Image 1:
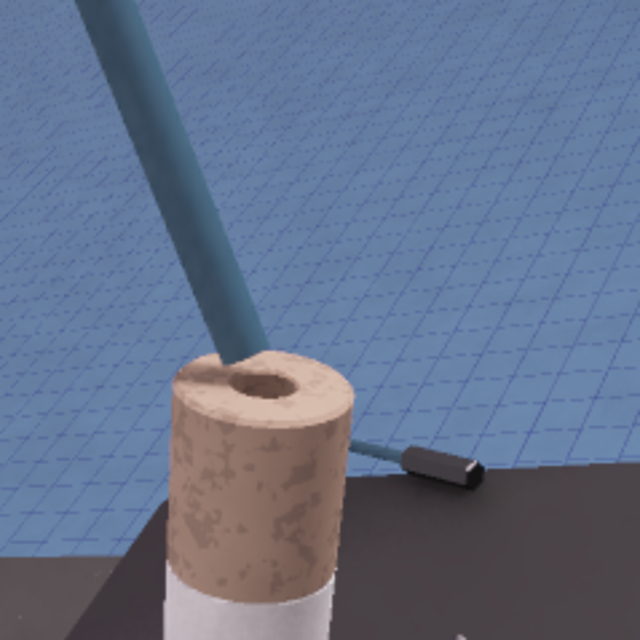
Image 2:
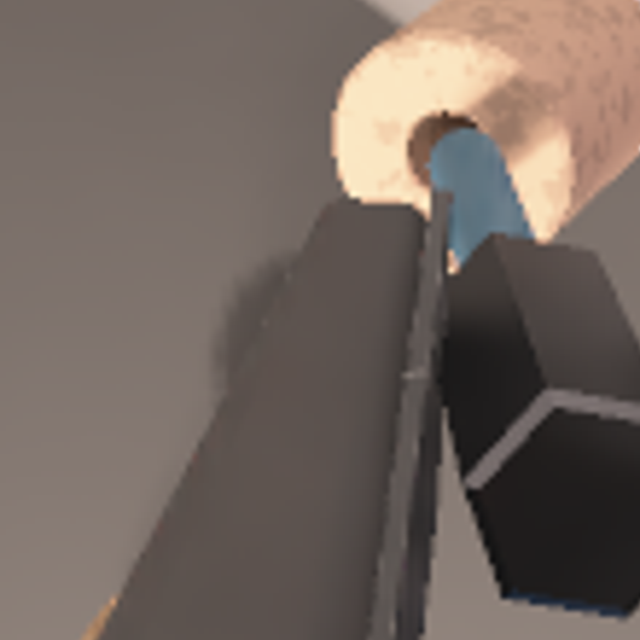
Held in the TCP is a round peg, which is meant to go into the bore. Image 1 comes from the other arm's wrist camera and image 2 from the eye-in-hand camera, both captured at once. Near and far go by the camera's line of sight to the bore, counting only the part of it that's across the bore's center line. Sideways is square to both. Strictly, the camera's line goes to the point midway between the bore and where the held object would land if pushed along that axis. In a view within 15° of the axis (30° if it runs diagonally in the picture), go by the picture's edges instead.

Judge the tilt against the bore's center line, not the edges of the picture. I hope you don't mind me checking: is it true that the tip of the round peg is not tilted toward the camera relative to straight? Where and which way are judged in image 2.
Yes

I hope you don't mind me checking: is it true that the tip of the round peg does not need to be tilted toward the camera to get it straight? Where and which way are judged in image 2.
No

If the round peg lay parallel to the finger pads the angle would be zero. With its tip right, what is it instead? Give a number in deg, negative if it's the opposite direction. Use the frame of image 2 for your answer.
-6

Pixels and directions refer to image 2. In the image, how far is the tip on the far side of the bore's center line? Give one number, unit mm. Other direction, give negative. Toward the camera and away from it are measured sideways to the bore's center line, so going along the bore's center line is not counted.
-1.6

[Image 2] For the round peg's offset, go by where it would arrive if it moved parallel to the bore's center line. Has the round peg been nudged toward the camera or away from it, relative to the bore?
Toward it
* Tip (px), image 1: (246, 355)
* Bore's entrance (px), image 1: (264, 383)
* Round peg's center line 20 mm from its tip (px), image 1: (143, 98)
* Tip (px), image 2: (466, 165)
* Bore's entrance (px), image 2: (448, 157)
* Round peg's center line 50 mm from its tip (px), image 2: (549, 399)
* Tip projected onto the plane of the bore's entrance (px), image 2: (478, 154)
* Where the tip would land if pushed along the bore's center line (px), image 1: (244, 376)

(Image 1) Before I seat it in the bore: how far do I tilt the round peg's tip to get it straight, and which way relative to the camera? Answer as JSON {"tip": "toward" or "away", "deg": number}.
{"tip": "away", "deg": 13}

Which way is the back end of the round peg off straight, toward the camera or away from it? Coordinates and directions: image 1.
Away from the camera, by 13°.
